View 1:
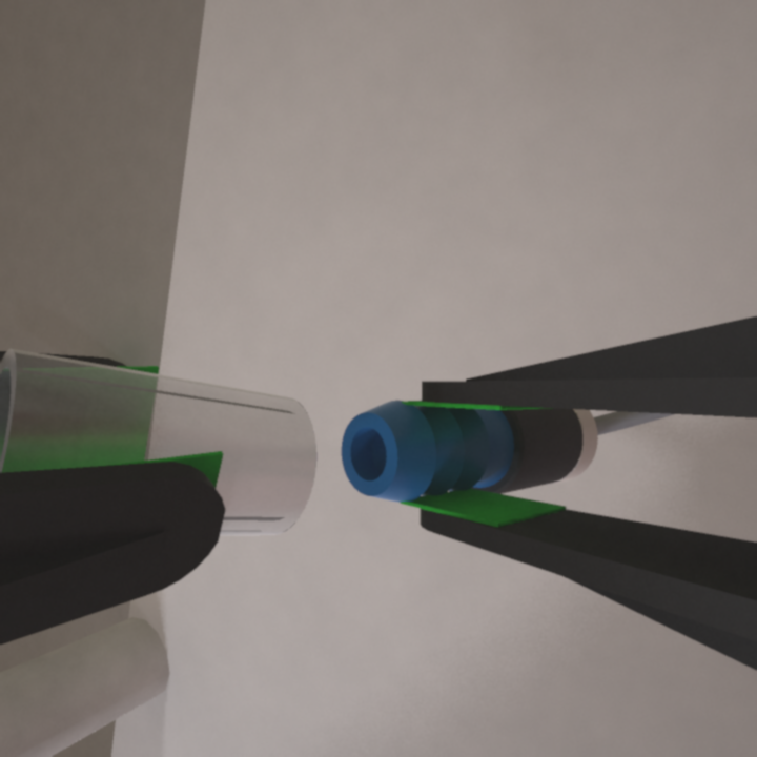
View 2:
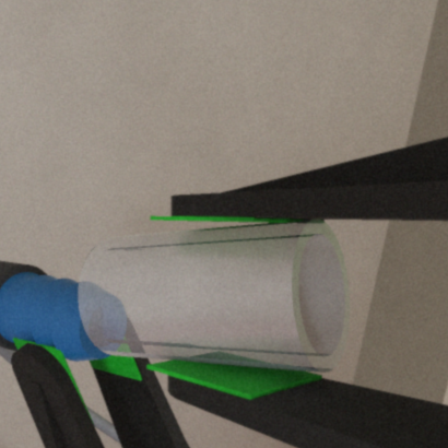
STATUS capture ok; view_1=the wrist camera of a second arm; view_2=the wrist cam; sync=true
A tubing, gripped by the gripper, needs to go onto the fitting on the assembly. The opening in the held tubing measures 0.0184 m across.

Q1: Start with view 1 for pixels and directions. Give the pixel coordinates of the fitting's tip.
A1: (367, 454)
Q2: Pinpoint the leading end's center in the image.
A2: (277, 464)
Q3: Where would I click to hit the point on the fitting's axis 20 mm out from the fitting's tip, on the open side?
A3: (265, 464)
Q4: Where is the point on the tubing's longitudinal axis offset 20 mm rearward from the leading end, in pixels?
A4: (159, 454)
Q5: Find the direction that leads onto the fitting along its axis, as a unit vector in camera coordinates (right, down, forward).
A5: [0.73, 0.02, 0.69]
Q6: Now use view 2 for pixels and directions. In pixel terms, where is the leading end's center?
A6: (117, 295)
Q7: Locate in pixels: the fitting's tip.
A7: (103, 326)
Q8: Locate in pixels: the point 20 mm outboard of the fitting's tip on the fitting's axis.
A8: (174, 342)
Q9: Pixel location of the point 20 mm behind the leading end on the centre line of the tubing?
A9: (205, 294)
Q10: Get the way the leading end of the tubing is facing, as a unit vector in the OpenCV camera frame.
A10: [-0.76, 0.10, 0.64]
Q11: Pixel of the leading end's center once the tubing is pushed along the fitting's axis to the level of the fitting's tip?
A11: (81, 288)
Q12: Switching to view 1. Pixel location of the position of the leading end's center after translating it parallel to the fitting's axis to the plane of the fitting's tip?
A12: (328, 459)
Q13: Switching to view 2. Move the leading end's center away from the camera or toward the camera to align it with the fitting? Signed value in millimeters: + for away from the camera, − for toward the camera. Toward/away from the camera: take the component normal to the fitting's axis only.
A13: 8.4
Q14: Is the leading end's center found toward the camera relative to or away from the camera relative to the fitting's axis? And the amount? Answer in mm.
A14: toward, 8.4 mm
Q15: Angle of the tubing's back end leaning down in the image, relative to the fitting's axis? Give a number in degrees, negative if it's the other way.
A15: -8
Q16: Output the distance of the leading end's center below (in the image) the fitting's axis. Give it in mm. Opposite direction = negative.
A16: -6.7
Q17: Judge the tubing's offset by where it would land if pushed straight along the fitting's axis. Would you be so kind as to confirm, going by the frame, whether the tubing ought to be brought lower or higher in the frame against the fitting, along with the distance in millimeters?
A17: Lower, 6.7 mm
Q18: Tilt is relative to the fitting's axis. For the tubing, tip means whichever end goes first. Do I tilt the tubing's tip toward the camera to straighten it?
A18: No.
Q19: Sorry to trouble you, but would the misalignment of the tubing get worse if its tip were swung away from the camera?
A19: No
